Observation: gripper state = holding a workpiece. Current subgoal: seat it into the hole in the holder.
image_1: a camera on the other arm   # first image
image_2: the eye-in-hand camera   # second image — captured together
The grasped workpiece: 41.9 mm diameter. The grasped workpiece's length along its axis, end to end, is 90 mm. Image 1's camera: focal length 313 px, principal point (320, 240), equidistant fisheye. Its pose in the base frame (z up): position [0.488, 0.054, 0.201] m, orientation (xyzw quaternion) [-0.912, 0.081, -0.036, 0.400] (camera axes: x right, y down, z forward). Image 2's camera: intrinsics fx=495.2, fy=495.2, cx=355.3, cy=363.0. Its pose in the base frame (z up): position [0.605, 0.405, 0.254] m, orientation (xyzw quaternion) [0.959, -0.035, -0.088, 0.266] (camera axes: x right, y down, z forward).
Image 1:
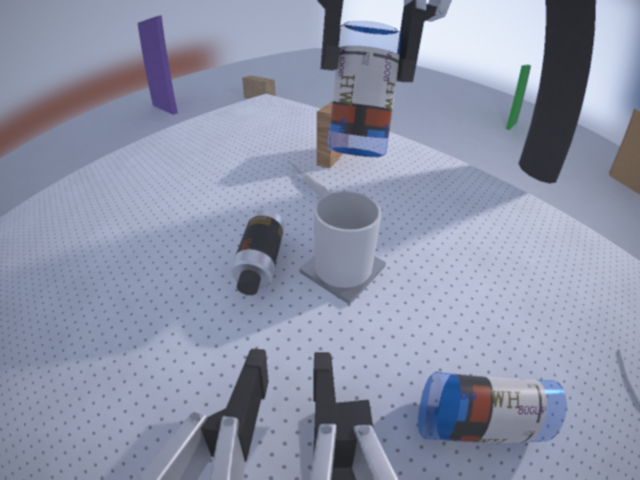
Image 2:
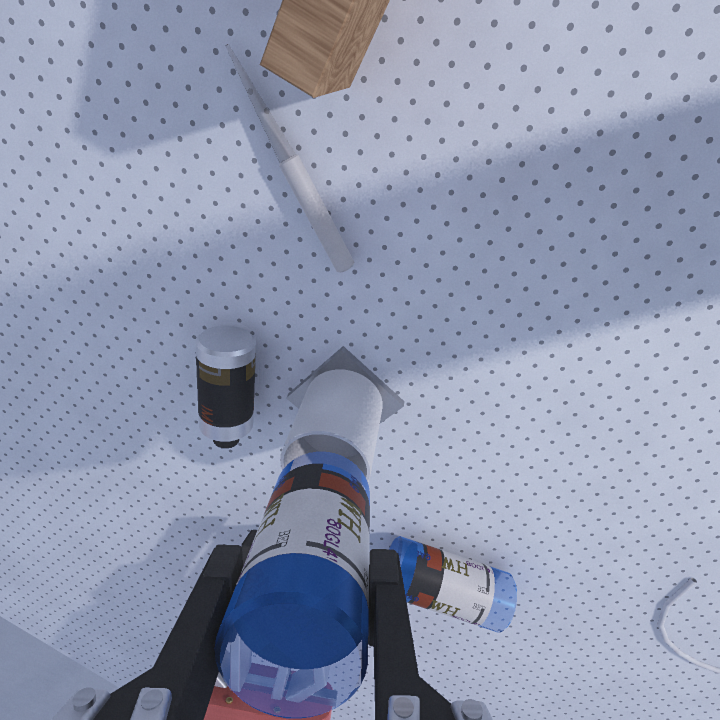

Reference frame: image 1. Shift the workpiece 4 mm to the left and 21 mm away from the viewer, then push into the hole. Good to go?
Not yet. That move goes the wrong way. Tilt the workpiece's back end 3° to the left and 18° toward the viewer, pivoting on its leading end. Move the workpiece 4 mm to the left and 21 mm toward the viewer. Then slide it straight in.
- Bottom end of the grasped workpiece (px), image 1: (356, 151)
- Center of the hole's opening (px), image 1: (347, 209)
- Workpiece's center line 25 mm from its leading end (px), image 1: (361, 117)
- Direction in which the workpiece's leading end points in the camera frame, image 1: [-0.09, 0.90, 0.43]
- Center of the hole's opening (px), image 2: (324, 467)
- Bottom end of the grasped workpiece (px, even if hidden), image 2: (322, 493)
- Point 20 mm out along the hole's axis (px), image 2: (316, 495)
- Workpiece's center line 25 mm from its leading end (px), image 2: (316, 525)
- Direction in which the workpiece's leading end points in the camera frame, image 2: [0.03, -0.25, 0.97]
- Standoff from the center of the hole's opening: 36 mm
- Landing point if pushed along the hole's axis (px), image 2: (337, 440)
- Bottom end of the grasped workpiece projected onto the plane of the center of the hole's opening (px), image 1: (353, 193)

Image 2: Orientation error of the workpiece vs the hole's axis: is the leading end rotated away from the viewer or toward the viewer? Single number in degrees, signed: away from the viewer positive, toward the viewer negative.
18

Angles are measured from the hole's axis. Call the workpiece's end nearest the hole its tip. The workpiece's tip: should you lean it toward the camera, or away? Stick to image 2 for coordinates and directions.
toward
